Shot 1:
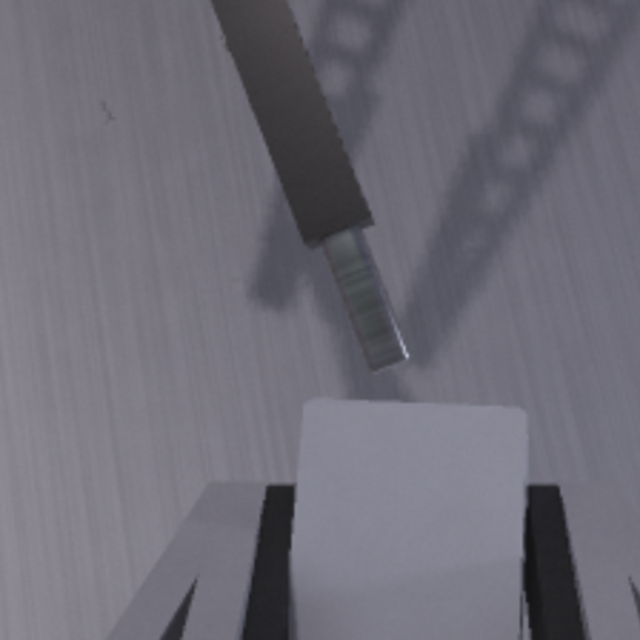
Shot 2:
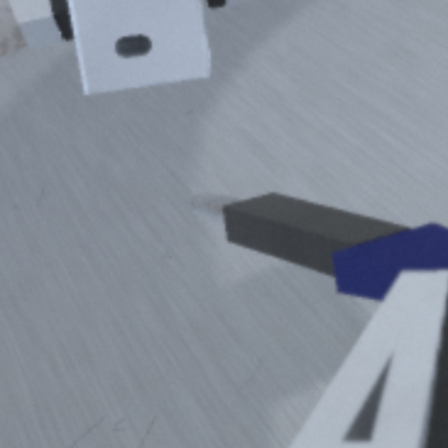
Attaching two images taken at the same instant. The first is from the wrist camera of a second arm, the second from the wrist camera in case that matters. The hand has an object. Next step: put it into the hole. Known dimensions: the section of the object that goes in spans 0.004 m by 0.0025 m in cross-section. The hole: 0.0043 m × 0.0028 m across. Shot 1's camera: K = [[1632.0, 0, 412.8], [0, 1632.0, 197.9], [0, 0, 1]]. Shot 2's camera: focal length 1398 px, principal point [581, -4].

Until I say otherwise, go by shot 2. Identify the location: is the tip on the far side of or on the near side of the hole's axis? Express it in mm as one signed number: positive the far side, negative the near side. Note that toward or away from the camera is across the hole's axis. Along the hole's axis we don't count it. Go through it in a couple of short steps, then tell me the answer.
Shot 2: tip at [204, 203], hole at [133, 46]
Shot 1: tip at [391, 366], hole at [440, 443]
Let g be the gap along the axis, d the offset away from shot 2's camera, and s the offset to the right in shot 2
s ≈ 7.9 mm
In shot 2 it looks 18.2 mm out along the axis: 0.32 g + 0.95 d - 0.07 s = 18.2
In shot 1 it looks 6.4 mm out along the axis: 0.97 g - 0.22 d - 0.04 s = 6.4
Solving: g = 10.6 mm, d = 16.2 mm
So: 16.2
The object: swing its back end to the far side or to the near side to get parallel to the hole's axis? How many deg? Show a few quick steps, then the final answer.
Tip at [204, 203]
30 mm back along its center line: [327, 239]
If it were straight, that would be at [213, 329]
The difference has a component of 67.1 px to the near side
At about 8.97 px/mm, that's 67.1 / 8.97 = 7.5 mm
Its back end leans asin(7.5 / 30) = 14° that way, so its tip points to the far side
So: 14° to the far side
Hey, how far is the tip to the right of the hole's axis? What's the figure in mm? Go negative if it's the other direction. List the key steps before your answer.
Tip at [204, 203], hole at [133, 46]
Gap along the axis ≈ 10.6 mm
Pushed straight in, it lands at [202, 167]
Its miss has a component of 67.0 px right
Scale that way ≈ 8.49 px/mm
Offset = 67.0 / 8.49 = 7.9 mm
So: 7.9
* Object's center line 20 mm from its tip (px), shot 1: [309, 154]
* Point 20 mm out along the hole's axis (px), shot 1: [454, 191]
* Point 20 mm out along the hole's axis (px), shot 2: [129, 104]
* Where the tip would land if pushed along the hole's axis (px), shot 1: [383, 489]
